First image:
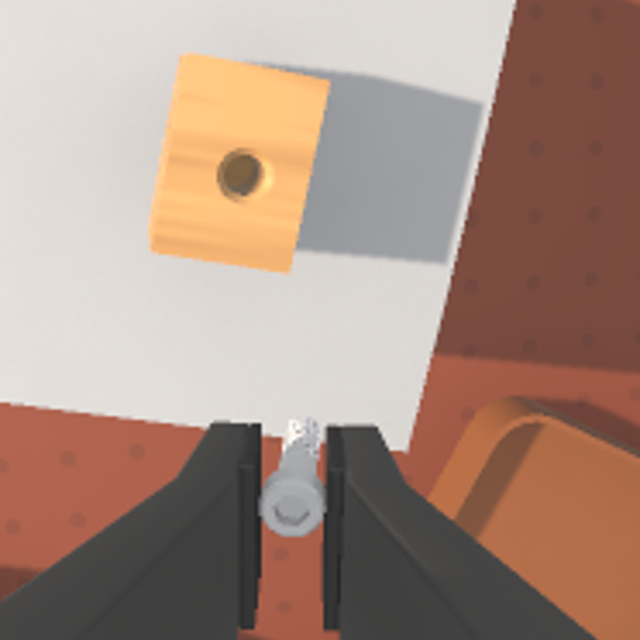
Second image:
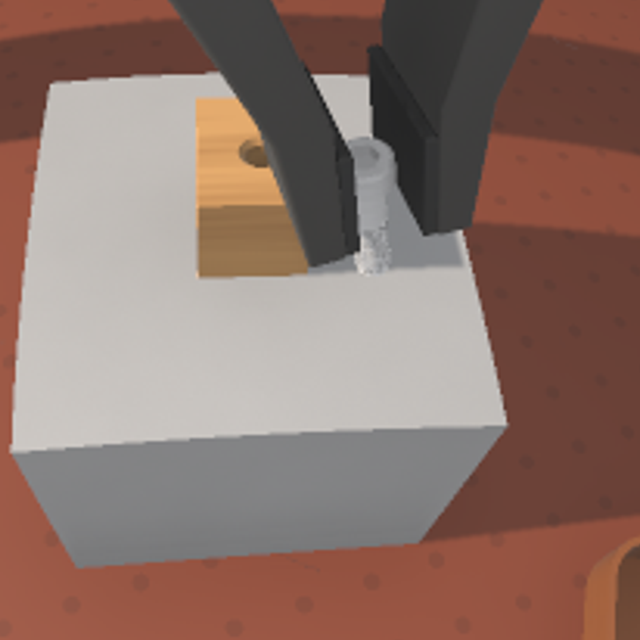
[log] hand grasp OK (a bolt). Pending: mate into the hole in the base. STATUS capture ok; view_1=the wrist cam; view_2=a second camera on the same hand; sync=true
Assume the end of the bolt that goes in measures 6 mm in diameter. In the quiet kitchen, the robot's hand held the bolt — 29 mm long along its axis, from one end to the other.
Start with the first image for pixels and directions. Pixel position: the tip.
[303, 431]
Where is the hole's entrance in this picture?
[245, 176]
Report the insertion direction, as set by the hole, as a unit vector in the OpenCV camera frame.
[-0.20, -0.35, 0.92]
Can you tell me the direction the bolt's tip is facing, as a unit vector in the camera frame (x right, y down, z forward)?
[0.04, -0.36, 0.93]
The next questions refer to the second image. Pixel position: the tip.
[373, 263]
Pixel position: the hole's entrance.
[261, 152]
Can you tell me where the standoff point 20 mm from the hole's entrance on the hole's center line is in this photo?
[269, 80]
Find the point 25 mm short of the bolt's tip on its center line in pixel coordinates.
[364, 173]
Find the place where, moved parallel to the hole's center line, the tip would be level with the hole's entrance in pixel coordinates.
[361, 300]
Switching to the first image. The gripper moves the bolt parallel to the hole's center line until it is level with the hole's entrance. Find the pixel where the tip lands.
[291, 407]
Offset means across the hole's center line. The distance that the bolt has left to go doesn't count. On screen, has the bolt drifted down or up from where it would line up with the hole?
Down
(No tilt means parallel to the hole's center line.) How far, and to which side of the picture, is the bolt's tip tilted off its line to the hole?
14° to the right
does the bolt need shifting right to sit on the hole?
no
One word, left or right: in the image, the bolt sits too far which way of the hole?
right
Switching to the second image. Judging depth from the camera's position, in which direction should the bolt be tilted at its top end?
Away from the camera's position
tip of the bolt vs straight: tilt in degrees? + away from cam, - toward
+6°
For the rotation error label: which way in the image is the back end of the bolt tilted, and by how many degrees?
Left, 13°
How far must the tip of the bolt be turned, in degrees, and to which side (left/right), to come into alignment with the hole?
13 degrees, left
